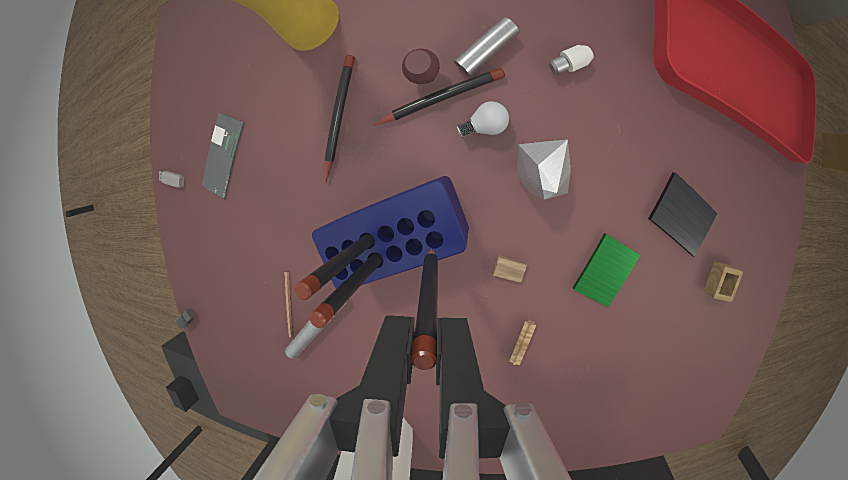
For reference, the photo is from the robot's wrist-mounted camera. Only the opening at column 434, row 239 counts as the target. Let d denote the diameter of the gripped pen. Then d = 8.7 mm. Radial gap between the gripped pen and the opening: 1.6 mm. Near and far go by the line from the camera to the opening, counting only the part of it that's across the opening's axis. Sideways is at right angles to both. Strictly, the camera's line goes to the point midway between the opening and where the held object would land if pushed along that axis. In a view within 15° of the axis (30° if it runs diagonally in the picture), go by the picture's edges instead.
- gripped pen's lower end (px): (431, 249)
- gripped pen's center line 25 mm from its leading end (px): (430, 263)
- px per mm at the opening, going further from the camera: 1.5
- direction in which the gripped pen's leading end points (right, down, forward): [0.04, -0.31, 0.95]
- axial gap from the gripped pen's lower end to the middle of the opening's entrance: 0.14 cm
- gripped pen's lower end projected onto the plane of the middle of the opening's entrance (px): (432, 248)
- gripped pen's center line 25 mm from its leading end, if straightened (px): (425, 261)

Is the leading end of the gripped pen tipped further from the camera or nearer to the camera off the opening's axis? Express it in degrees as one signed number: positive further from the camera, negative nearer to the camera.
0

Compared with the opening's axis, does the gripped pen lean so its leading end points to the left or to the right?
left

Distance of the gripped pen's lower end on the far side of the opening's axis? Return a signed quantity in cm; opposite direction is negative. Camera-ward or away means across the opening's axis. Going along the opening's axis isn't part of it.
0.60

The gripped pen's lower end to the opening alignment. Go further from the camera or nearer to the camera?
nearer
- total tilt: 8 degrees
